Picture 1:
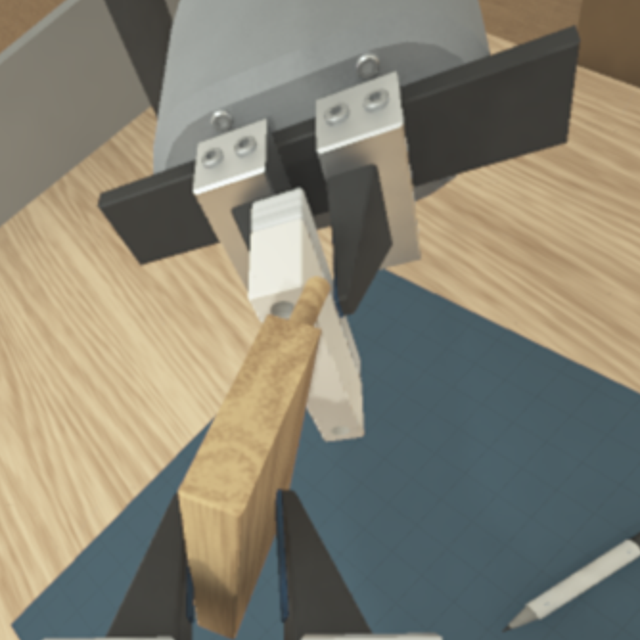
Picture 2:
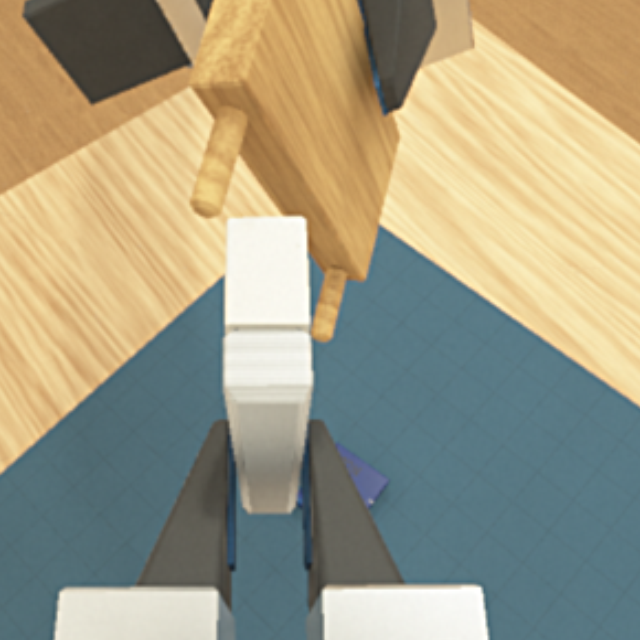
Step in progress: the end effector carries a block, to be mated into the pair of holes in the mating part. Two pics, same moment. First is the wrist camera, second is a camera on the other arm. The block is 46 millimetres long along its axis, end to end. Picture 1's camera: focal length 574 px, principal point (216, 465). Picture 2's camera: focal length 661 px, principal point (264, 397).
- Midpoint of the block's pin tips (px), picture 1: (302, 376)
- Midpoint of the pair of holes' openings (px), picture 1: (316, 379)
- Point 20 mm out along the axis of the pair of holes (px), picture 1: (317, 467)
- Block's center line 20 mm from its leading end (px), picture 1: (268, 456)
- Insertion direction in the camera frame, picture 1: [0.06, -0.91, 0.42]
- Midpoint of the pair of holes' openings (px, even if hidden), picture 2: (267, 327)
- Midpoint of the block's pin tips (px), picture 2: (273, 288)
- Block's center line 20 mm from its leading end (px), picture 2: (305, 171)
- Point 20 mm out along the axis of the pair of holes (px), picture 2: (266, 225)
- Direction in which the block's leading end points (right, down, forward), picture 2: [-0.25, 0.95, -0.17]
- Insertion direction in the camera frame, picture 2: [0.01, 0.92, -0.39]
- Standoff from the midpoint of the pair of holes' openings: 3 mm
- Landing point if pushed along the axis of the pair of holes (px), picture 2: (273, 306)
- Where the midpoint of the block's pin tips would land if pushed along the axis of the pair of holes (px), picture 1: (302, 363)

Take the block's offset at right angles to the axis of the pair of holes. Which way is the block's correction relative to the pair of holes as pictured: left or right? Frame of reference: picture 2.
Left

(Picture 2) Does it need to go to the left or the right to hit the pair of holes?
left

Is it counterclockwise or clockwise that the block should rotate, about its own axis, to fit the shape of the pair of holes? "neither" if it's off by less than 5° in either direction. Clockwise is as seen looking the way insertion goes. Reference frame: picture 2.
Counterclockwise

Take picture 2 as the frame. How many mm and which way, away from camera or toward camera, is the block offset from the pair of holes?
7 mm toward the camera.

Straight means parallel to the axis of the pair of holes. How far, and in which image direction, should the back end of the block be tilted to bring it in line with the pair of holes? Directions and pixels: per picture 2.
15° to the left

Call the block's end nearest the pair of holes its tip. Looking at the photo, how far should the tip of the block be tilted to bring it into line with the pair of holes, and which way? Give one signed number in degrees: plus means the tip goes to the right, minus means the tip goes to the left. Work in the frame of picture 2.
15°

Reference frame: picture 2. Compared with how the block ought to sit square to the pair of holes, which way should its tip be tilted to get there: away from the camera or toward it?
Toward it

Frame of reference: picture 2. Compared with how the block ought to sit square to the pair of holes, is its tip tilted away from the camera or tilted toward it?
Away from the camera
